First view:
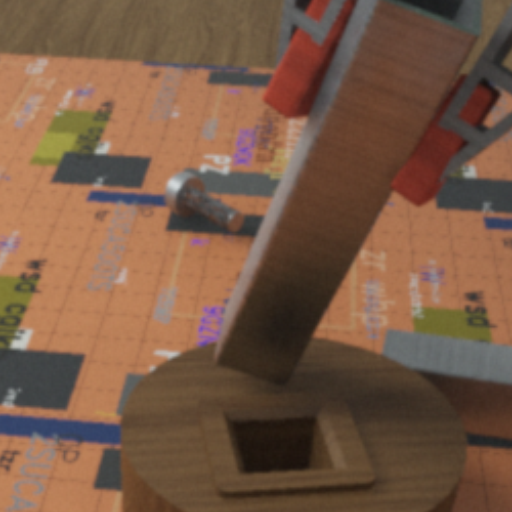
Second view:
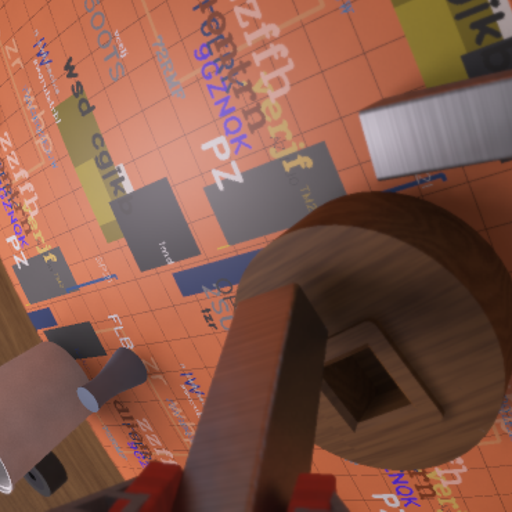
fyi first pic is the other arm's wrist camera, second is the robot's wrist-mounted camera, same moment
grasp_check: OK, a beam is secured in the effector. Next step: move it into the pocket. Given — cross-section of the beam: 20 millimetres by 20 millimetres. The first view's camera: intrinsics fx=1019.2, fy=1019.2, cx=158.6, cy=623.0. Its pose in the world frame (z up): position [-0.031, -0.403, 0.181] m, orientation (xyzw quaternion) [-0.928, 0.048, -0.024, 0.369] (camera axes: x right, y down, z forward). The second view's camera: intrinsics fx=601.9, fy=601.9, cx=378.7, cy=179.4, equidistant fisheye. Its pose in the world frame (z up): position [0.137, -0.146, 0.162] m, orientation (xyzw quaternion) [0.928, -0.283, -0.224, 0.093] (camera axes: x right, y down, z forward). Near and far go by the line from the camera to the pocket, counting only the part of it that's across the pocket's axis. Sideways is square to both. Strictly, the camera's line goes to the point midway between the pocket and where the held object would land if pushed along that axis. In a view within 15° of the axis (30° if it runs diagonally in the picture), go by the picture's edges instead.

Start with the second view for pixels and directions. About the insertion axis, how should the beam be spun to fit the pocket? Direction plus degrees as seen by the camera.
CCW 15°
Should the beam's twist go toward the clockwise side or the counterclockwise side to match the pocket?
counterclockwise
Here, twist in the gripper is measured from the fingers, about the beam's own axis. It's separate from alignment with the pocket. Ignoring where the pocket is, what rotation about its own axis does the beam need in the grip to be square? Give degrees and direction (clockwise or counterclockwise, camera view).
23° clockwise
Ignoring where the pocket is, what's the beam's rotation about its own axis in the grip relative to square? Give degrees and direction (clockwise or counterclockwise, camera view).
23° counterclockwise
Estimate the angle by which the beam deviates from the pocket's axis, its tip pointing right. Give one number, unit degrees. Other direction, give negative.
-21
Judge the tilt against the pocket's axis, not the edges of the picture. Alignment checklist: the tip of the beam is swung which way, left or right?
left
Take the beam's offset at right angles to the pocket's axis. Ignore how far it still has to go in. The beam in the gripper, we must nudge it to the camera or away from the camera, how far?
Away from the camera, 8.7 mm.
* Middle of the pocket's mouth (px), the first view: (282, 438)
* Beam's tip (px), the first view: (255, 347)
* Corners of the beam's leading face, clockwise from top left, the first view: (224, 307), (295, 331), (286, 387), (213, 363)
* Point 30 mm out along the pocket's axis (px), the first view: (295, 328)
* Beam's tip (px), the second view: (282, 318)
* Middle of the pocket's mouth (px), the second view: (360, 390)
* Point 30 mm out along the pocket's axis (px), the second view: (316, 455)
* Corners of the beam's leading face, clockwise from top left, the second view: (235, 303), (297, 281), (330, 333), (270, 352)
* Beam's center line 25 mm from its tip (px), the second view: (268, 380)
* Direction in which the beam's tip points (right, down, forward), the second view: [0.01, -0.43, 0.90]
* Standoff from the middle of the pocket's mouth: 6.1 mm
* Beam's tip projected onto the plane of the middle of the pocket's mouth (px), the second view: (293, 308)
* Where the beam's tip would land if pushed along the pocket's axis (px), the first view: (253, 367)
